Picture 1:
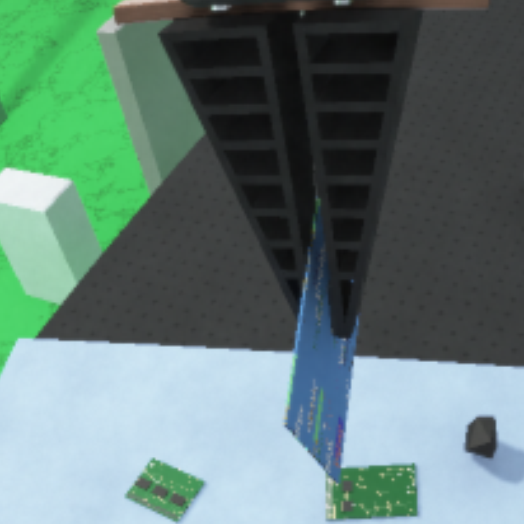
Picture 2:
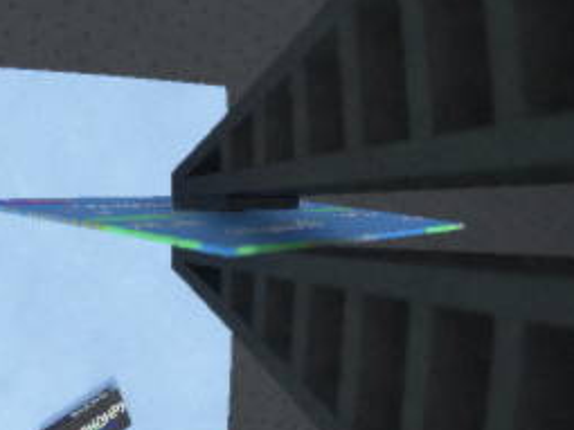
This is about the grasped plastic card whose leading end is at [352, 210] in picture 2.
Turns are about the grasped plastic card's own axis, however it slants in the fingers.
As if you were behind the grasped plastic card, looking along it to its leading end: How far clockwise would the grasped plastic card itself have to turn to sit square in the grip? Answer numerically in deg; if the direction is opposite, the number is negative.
-7

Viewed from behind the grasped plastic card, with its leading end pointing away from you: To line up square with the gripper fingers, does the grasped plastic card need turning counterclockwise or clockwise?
counterclockwise

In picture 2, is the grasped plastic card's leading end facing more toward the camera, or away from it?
away
